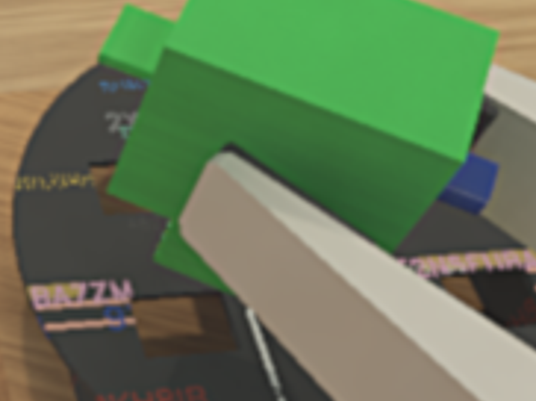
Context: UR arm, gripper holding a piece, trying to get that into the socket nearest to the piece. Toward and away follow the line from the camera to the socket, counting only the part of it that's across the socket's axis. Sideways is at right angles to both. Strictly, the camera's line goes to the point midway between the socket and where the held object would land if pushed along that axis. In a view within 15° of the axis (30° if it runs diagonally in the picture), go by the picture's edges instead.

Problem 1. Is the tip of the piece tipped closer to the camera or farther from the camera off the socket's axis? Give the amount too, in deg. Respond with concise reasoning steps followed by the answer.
Tip at (212, 255)
50 mm back along its center line: (324, 57)
If it were straight, that would be at (324, 57)
The difference has a component of 0.0 px farther from the camera
At about 4.68 px/mm, that's 0.0 / 4.68 = 0.0 mm
Its top leans asin(0.0 / 50) = 0° that way
Answer: 0 degrees
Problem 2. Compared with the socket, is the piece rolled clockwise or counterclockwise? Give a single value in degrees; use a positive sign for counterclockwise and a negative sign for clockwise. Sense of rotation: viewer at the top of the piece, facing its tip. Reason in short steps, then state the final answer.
Across its tip, its midline runs from (165, 236) to (260, 275)
Matched to the socket, that would run from (165, 259) to (260, 252)
So it's rolled about 34° clockwise
Answer: -34
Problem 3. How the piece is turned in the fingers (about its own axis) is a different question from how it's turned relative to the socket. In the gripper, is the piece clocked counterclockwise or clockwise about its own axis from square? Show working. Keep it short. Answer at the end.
Across its tip, its midline runs from (165, 236) to (260, 275)
Square in the fingers, that would run from (173, 226) to (253, 286)
So it's rolled about 18° counterclockwise
Answer: counterclockwise
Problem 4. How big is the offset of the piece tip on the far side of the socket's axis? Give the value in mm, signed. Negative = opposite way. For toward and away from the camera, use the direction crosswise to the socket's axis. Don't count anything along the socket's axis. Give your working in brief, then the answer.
Tip at (212, 255), socket at (184, 323)
Gap along the axis ≈ 17.1 mm
Pushed straight in, it lands at (184, 306)
Its miss has a component of 14.8 px farther from the camera
Scale that way ≈ 4.1 px/mm
Offset = 14.8 / 4.1 = 3.6 mm
Answer: 3.6
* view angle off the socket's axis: 37 degrees
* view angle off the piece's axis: 41 degrees
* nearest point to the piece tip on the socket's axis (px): (213, 273)
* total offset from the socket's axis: 4.0 mm
